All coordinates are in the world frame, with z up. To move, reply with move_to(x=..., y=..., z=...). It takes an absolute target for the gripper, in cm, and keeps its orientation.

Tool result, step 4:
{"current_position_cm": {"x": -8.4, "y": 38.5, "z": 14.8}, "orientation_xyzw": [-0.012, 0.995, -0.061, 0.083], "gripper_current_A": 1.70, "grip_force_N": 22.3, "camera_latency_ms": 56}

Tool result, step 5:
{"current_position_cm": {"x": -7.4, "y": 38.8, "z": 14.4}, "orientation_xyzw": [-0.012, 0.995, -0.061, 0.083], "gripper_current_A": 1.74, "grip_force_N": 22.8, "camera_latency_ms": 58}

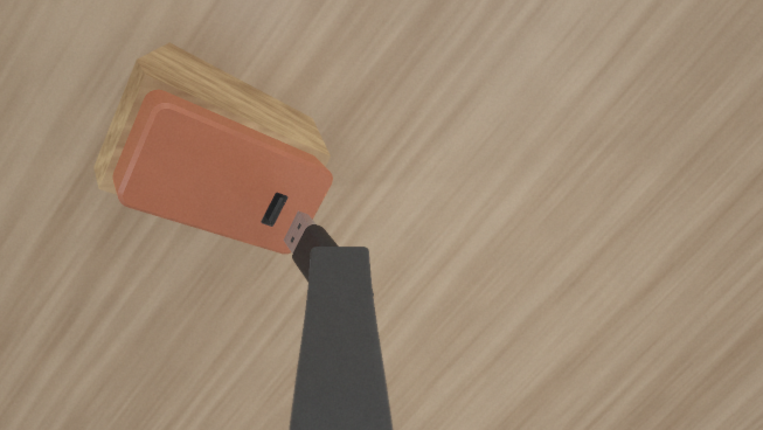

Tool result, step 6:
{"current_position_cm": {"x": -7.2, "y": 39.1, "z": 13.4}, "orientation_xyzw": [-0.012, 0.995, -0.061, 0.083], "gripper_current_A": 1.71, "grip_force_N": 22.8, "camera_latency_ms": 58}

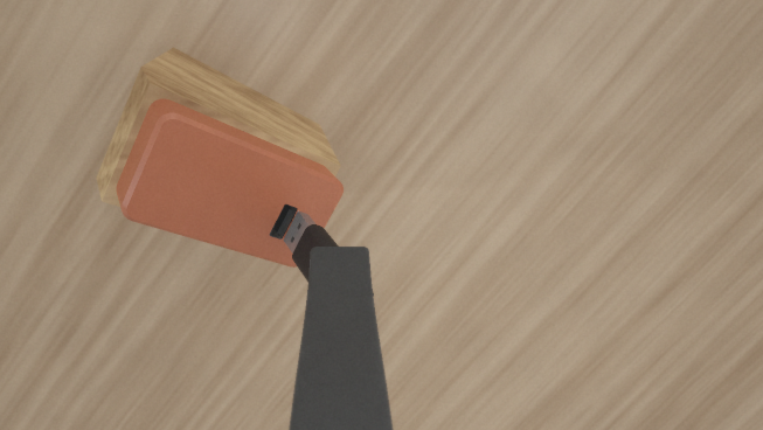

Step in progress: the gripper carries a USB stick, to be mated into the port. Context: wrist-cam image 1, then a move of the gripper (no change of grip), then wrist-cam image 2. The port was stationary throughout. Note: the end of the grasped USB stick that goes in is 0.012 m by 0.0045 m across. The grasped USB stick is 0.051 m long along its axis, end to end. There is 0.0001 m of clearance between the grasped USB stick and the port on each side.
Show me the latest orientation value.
[-0.012, 0.995, -0.061, 0.083]
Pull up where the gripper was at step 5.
{"x": -7.4, "y": 38.8, "z": 14.4}
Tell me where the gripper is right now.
{"x": -7.2, "y": 39.1, "z": 13.4}
